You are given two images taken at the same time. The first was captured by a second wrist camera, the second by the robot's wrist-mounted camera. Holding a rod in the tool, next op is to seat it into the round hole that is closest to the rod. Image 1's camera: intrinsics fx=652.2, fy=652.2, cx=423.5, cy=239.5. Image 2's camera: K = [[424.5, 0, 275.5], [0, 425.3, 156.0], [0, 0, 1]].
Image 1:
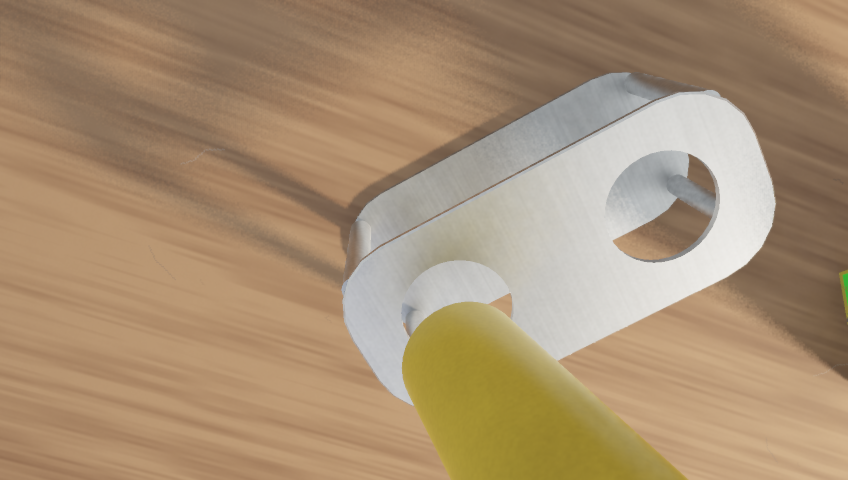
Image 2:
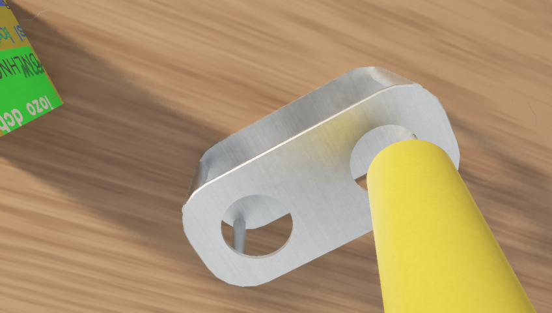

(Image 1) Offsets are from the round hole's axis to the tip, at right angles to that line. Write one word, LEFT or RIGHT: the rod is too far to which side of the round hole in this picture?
LEFT
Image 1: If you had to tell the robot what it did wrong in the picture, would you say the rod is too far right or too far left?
I'd say it's too far left.
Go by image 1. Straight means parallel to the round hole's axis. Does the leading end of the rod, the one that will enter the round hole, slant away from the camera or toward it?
away
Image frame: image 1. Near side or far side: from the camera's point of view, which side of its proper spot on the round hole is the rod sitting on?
Far side
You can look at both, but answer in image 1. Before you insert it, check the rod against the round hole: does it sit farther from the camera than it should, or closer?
Farther
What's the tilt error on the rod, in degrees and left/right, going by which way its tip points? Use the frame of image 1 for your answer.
11.7° left
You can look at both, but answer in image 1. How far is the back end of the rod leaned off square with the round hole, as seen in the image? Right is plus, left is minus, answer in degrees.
11.7°
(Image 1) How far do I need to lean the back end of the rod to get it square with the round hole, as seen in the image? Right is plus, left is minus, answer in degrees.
-11.7°
